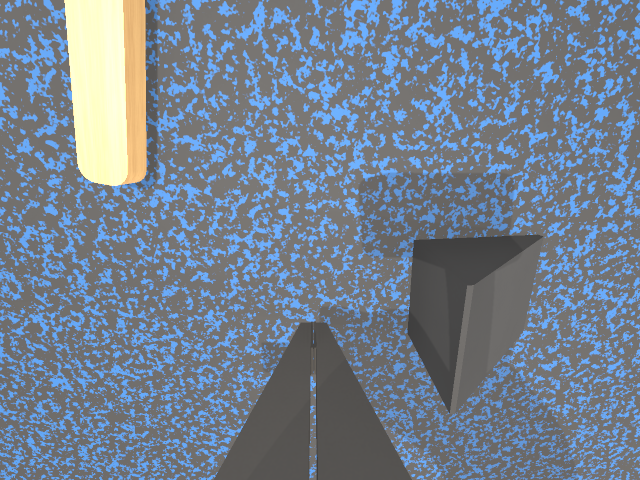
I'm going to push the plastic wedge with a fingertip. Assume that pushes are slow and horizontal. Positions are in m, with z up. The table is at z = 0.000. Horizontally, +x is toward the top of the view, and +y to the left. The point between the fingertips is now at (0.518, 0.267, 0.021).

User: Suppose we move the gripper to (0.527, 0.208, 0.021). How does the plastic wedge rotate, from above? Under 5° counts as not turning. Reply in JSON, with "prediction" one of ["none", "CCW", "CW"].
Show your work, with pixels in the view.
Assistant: The push goes from (313, 333) to (454, 313).
In the view, it goes mostly right.
The center of mass is at (469, 304). Projected to the push's height, it's at (476, 310).
The push's line passes through the center of mass.
Pushing right, through the center of mass, slides it with almost no turn.
Answer: {"prediction": "none"}
